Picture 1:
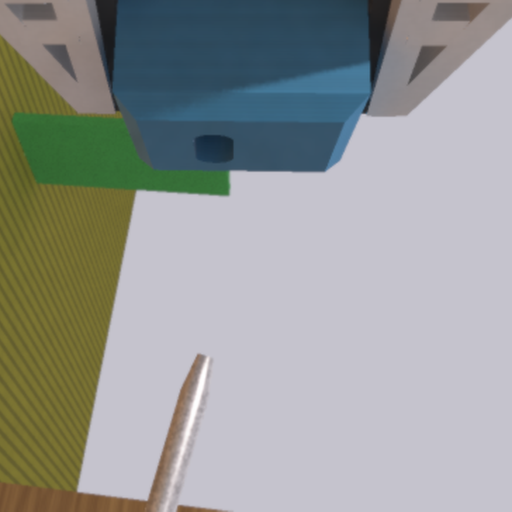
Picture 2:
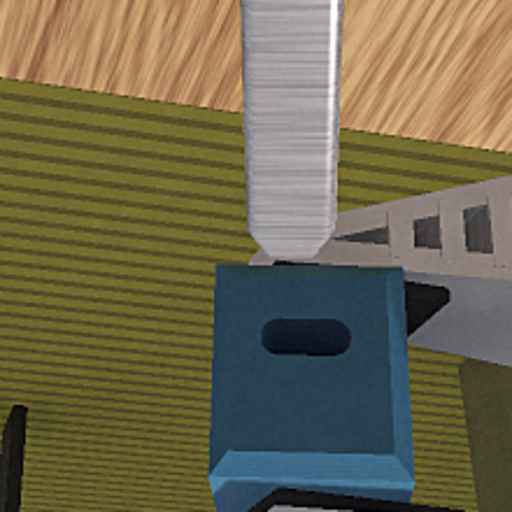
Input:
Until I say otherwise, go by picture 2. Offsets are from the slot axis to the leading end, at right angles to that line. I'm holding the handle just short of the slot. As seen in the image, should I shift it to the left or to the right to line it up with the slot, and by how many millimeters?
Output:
To the right, 1 mm
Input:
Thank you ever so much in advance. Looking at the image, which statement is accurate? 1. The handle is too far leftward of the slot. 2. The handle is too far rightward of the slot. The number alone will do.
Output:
1
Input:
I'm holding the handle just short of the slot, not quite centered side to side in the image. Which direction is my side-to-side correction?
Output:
Rightward.
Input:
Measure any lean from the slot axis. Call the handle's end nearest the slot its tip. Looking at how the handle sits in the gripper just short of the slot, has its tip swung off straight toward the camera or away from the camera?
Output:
Its tip has swung 15° toward the camera.
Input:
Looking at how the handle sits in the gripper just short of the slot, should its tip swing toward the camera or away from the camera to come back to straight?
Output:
Its tip should swing 15° away from the camera.
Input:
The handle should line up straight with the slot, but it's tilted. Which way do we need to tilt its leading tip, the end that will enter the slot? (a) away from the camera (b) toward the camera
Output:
a
